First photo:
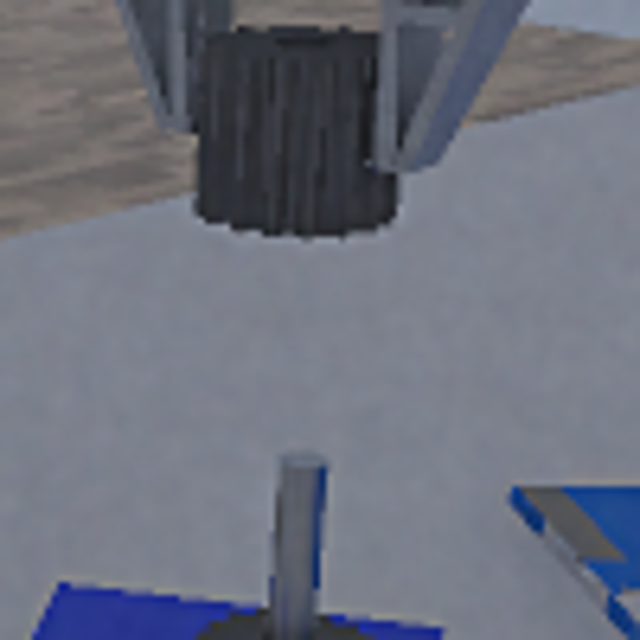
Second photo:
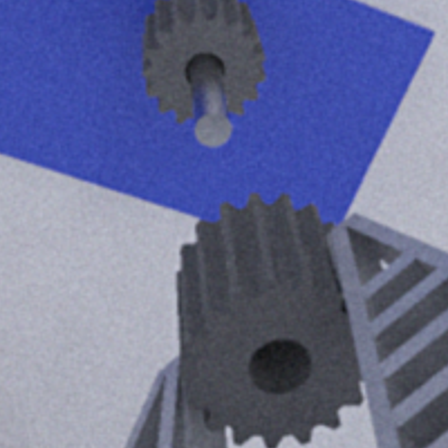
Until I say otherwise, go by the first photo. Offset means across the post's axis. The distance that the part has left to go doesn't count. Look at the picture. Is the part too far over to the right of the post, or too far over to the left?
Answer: left

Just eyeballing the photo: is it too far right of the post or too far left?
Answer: It's too far left.

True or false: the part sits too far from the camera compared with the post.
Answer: False

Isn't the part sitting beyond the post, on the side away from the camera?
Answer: No
